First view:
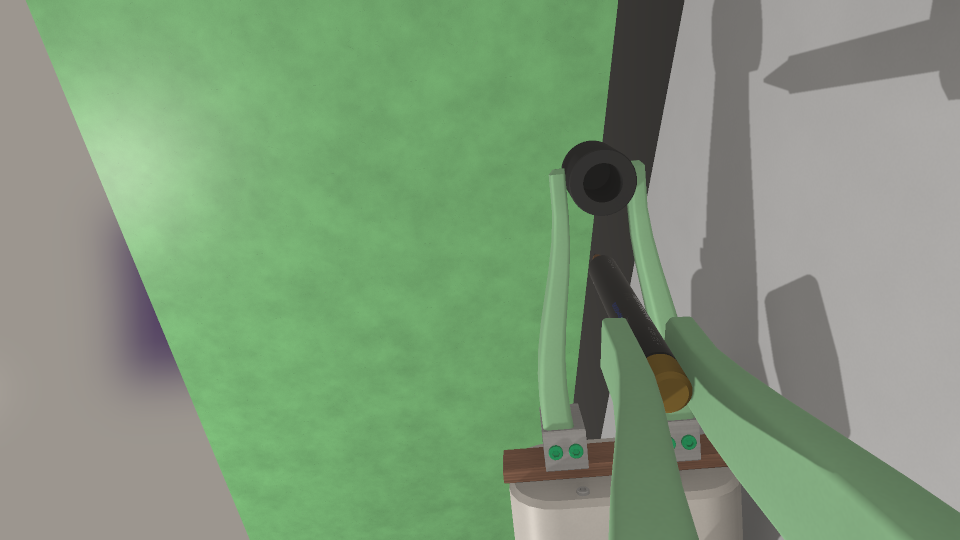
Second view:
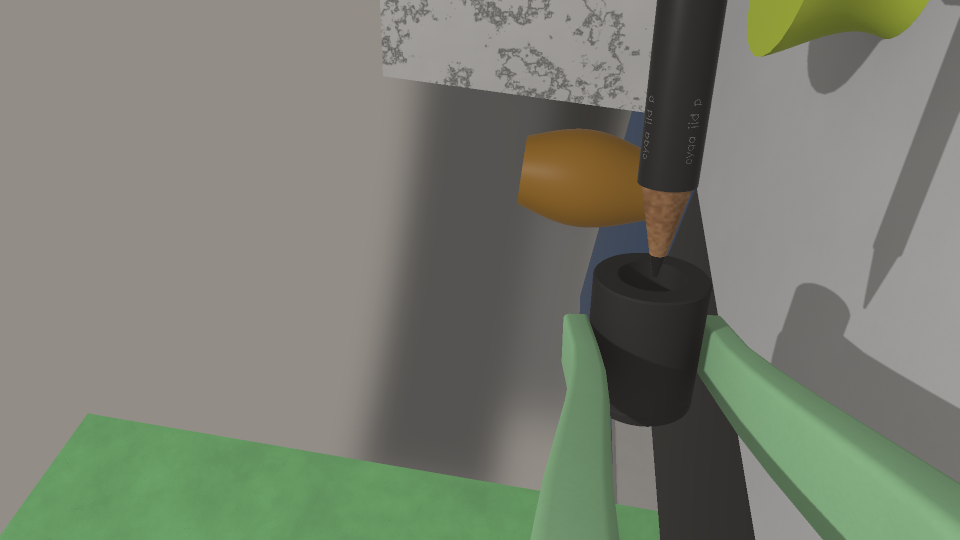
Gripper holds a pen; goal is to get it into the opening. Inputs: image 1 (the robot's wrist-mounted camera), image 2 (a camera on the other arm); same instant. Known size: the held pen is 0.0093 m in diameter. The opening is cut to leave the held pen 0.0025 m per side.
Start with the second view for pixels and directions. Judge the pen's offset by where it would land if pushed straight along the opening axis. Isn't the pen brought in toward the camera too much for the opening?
Yes
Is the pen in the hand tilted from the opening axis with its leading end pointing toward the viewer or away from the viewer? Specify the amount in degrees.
0°
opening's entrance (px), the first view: (603, 183)
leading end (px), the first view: (595, 254)
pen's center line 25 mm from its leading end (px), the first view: (607, 277)
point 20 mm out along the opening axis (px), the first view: (612, 193)
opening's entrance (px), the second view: (651, 275)
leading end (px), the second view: (655, 275)
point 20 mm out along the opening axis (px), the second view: (663, 185)
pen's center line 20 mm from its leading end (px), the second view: (670, 159)
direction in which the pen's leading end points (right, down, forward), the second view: [0.01, 0.90, 0.44]
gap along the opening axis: 1.15 cm
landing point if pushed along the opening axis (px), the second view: (647, 333)
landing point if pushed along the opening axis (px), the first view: (590, 246)
